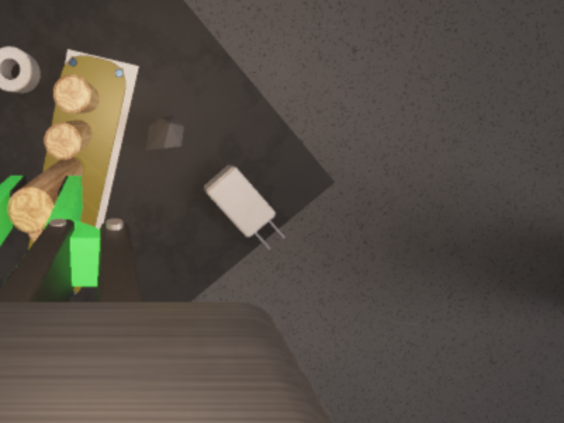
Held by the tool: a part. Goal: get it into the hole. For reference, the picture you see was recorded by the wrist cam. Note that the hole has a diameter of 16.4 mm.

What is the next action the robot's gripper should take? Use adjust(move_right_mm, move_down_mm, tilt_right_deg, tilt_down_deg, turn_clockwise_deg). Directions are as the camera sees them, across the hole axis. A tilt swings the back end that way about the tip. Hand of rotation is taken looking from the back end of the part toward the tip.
adjust(0.0, 0.0, 0, 0, 0)
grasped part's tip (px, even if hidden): [69, 170]
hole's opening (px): [71, 168]
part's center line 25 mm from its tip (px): [62, 177]
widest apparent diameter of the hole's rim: 28 px
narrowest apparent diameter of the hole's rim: 27 px
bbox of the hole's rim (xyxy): [57, 154, 84, 181]
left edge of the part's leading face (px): [57, 170]
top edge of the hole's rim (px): [70, 154]
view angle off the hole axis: 11 deg
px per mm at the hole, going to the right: 1.7
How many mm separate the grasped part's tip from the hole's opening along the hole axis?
Hard to tell from nearly end-on: probably 0 to 22 mm. A side view would help.
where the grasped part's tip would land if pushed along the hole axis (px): [71, 168]
